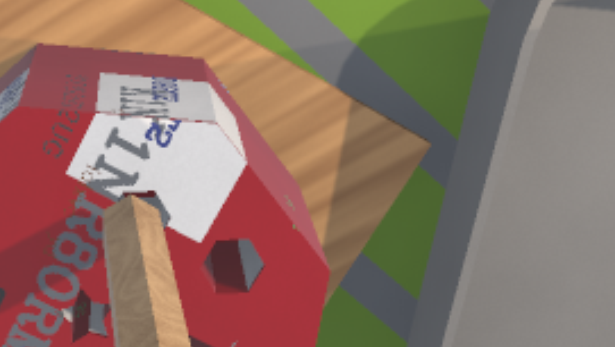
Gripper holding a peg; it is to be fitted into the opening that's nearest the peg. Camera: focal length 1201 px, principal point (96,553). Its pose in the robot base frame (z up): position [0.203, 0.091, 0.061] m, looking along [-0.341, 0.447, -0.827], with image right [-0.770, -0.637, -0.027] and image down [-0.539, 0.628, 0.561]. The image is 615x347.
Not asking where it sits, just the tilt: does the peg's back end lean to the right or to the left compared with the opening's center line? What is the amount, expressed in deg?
4 degrees right
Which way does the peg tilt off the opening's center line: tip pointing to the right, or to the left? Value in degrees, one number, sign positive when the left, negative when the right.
4
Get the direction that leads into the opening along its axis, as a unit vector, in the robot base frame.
[0.00, 0.00, -1.00]
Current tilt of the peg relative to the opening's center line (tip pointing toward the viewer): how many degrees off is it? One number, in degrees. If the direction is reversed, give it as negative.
1
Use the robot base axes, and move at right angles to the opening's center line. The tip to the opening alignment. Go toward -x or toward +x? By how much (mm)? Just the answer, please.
2 mm -x
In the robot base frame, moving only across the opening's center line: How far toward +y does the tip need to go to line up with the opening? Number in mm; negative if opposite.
-1
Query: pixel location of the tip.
(130,225)
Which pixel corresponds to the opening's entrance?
(139,218)
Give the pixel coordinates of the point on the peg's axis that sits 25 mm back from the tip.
(138,272)
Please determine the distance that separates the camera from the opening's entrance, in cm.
25.9 cm
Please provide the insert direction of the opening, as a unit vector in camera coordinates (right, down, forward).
[0.03, -0.56, 0.83]
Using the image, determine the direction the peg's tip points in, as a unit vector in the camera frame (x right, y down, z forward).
[-0.04, -0.57, 0.82]
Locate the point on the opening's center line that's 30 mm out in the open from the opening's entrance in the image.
(140,271)
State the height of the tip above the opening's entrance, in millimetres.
7
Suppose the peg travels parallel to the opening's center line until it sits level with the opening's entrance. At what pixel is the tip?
(130,214)
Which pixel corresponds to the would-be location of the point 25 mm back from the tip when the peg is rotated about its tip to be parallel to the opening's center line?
(130,270)
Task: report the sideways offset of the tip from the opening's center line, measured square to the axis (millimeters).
2
